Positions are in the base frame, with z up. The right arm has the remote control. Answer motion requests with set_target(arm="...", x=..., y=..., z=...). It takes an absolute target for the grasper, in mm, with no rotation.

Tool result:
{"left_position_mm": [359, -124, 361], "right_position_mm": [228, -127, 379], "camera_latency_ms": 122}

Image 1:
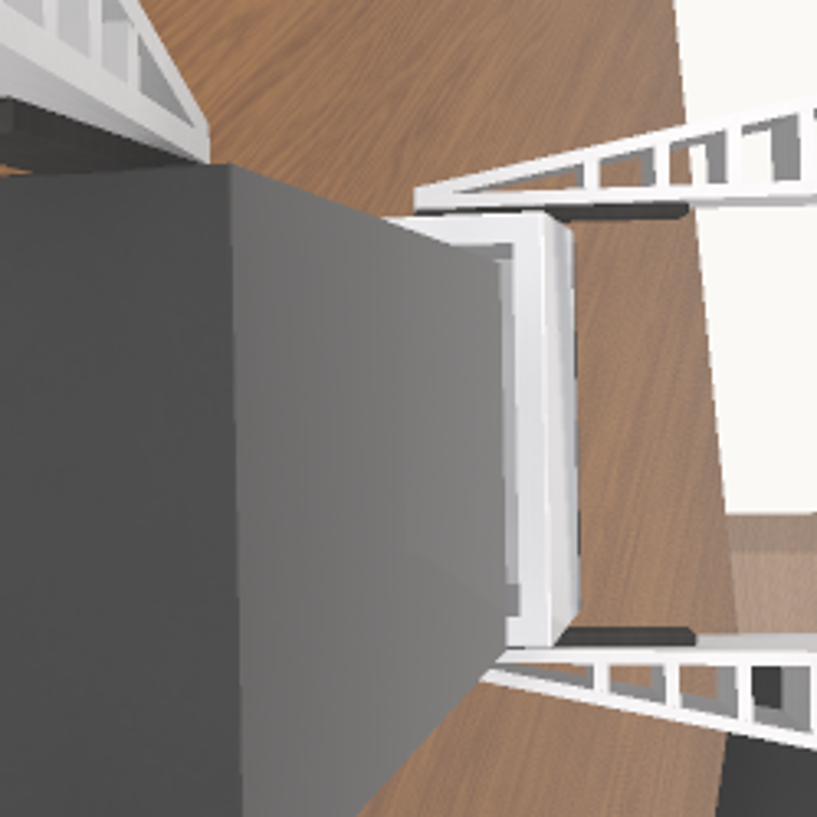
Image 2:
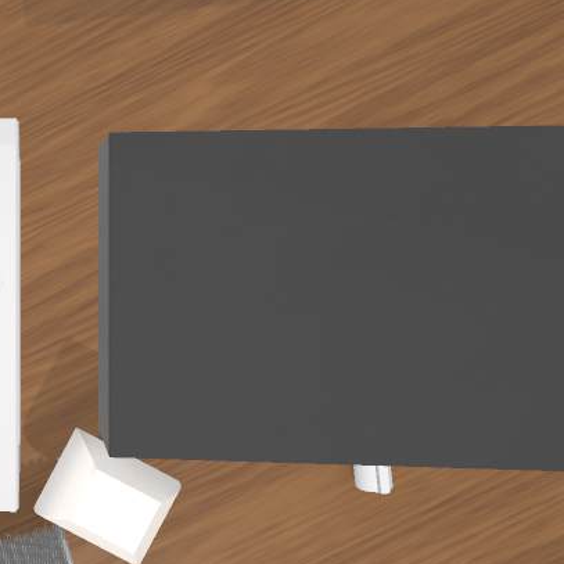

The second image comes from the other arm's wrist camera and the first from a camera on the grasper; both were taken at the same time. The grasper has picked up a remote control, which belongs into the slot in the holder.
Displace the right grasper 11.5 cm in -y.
set_target(arm="right", x=228, y=-242, z=379)

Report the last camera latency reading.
122 ms
